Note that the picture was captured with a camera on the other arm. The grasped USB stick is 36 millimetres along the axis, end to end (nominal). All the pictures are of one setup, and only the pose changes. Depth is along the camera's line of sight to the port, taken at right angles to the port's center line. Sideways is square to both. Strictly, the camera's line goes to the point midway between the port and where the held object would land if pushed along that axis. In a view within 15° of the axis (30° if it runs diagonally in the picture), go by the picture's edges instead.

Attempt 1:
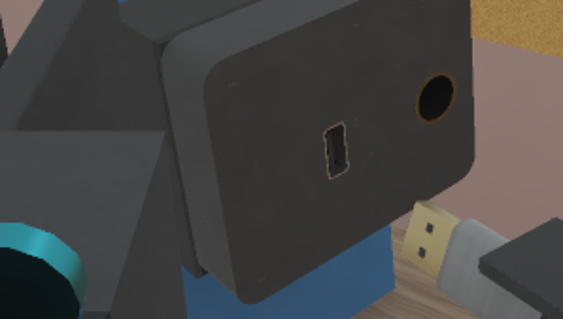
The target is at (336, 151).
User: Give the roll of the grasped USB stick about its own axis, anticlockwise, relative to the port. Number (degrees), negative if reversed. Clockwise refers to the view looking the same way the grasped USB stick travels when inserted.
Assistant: -27

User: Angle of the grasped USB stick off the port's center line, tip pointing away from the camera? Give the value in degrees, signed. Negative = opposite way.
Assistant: 0

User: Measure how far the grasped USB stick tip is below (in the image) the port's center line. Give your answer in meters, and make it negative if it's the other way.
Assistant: 0.0047

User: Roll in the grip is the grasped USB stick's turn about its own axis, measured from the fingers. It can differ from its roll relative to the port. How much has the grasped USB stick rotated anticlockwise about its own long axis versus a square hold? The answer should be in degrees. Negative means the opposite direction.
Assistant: -20

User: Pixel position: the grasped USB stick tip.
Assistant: (414, 227)

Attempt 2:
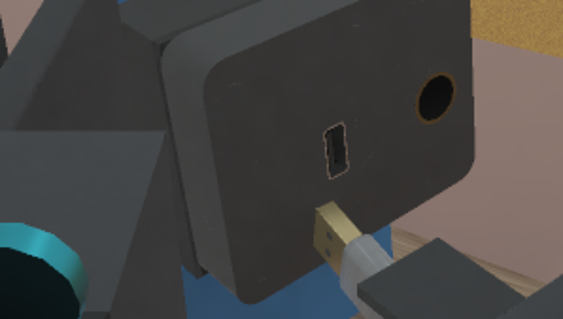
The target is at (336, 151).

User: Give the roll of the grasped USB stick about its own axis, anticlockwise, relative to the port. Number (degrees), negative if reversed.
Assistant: -1

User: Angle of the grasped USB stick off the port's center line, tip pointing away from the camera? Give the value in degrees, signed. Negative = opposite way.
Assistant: -9

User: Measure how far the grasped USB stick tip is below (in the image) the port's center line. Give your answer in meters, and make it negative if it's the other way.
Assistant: 0.0147

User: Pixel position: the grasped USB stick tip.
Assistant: (322, 222)

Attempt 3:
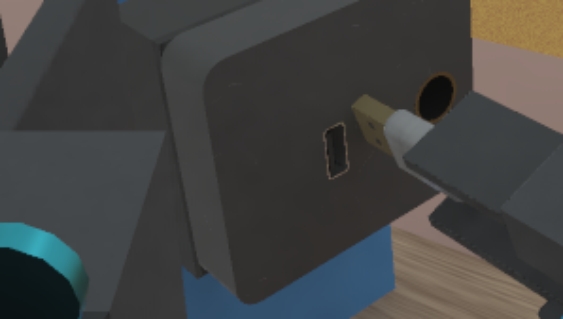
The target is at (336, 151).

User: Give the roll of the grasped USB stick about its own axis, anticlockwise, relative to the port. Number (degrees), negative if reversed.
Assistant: 18

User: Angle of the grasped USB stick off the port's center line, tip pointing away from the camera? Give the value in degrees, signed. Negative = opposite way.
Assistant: 0

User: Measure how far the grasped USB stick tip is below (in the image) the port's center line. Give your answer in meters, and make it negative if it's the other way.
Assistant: -0.0098

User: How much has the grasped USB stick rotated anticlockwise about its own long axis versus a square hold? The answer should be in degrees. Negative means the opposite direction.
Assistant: 0

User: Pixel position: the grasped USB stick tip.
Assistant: (365, 117)

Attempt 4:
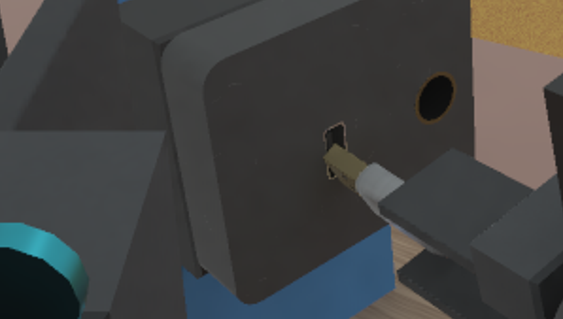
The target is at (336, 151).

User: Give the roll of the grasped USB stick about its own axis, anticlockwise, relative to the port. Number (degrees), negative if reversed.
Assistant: 28

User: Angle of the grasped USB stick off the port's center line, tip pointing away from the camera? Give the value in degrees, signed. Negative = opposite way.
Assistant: -4

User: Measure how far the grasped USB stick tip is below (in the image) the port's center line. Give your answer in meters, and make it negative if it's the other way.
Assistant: 0.0021

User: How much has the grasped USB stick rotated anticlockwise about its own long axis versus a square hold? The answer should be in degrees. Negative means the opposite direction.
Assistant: 20

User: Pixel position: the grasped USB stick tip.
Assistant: (338, 163)

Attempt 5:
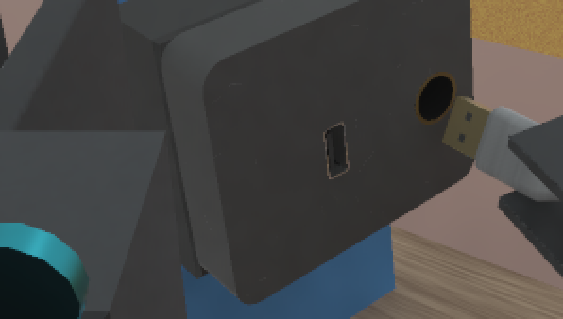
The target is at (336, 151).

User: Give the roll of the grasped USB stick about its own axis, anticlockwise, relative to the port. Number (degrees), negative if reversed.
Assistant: -29

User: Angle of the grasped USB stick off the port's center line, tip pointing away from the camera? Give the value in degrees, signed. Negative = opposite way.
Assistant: 1

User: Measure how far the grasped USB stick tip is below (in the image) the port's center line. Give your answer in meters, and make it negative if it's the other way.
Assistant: -0.0200

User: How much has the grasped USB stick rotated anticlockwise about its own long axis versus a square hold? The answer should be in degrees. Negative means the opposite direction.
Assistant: -30

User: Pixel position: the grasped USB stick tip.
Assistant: (454, 119)

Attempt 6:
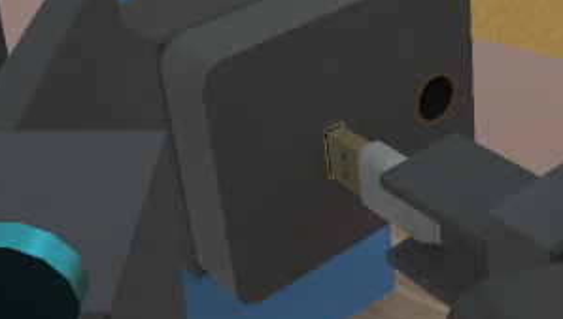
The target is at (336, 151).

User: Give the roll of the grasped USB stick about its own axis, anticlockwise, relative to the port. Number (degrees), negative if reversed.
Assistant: 0

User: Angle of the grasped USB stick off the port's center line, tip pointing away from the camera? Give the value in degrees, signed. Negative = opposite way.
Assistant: 0

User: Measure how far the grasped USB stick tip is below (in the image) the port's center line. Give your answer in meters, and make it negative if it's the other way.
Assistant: 0.0000

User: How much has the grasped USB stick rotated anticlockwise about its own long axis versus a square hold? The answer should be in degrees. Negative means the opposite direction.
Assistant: 0

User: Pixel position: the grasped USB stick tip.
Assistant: (336, 151)

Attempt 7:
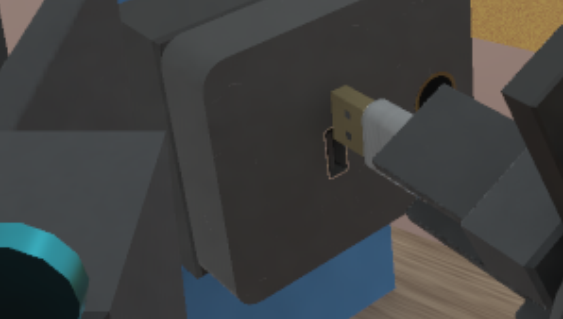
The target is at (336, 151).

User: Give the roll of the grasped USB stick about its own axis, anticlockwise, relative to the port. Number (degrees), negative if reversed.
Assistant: -2

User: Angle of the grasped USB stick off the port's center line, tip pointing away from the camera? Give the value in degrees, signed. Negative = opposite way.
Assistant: 0

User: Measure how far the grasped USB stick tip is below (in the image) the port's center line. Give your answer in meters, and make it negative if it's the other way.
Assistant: -0.0078

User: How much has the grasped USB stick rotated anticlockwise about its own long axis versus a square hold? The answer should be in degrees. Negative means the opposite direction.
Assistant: -26

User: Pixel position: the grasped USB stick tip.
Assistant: (339, 111)

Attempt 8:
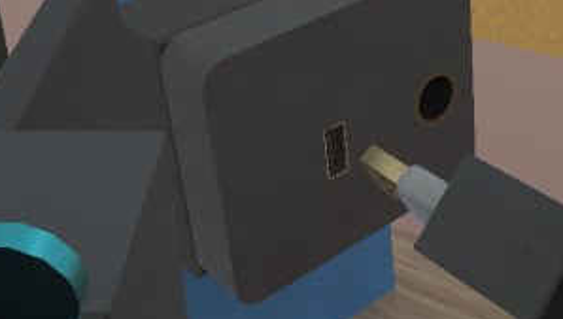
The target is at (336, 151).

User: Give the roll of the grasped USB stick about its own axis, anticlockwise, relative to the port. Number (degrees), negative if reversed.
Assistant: 27

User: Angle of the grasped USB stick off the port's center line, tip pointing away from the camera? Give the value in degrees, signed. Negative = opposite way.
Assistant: -5

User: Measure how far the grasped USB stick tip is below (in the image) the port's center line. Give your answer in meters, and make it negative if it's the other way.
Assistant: -0.0018

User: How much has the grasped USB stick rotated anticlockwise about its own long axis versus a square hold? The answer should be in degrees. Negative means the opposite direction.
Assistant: -17

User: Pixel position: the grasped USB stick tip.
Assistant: (375, 165)
